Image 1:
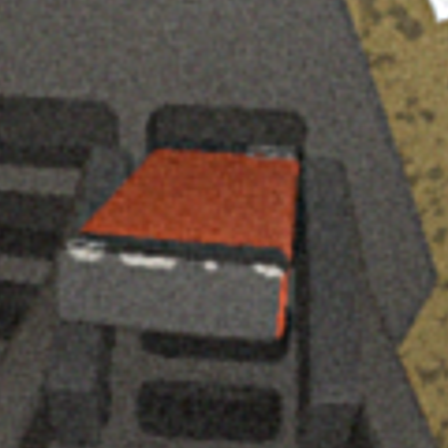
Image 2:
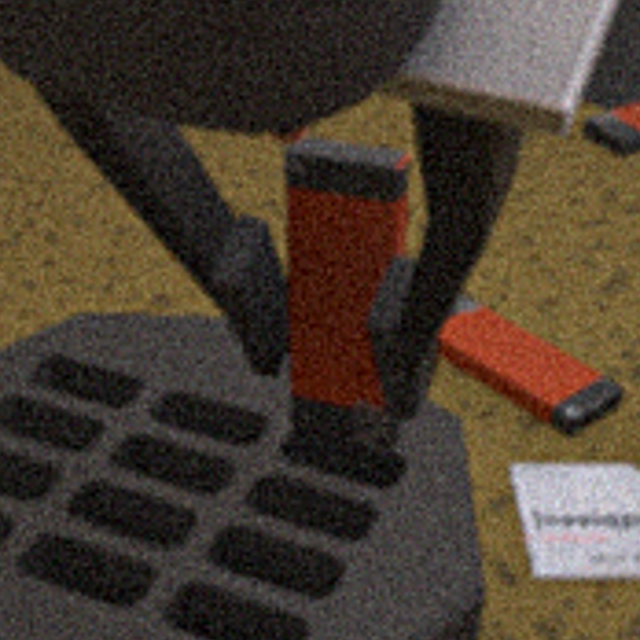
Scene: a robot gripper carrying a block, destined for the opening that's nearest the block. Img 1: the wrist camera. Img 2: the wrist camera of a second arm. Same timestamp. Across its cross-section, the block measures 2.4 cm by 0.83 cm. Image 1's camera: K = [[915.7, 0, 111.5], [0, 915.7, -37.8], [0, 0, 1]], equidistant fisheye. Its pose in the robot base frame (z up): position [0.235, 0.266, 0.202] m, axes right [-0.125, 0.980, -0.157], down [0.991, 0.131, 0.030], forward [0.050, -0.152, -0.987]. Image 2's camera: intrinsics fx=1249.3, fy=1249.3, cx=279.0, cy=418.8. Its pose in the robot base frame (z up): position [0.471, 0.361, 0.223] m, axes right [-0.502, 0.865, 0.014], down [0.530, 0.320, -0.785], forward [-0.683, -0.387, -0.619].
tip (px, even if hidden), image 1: (229, 164)
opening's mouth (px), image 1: (226, 143)
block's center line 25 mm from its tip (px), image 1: (213, 198)
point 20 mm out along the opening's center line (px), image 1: (221, 171)
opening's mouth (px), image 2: (342, 457)
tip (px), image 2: (345, 437)
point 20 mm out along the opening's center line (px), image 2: (346, 387)
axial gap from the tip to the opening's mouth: 8 mm
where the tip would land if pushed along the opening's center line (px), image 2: (343, 463)
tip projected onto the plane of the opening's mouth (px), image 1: (230, 153)
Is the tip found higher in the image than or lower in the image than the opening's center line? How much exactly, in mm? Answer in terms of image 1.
2 mm lower
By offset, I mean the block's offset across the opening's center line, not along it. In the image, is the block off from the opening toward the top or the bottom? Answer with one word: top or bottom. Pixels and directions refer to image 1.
bottom
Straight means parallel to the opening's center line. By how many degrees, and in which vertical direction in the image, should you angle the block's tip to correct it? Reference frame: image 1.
2° up
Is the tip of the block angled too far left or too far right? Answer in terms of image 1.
Too far right
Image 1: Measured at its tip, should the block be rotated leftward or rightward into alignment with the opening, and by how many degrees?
Leftward, 4°
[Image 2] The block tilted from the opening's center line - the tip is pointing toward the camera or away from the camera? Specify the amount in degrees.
3 deg toward
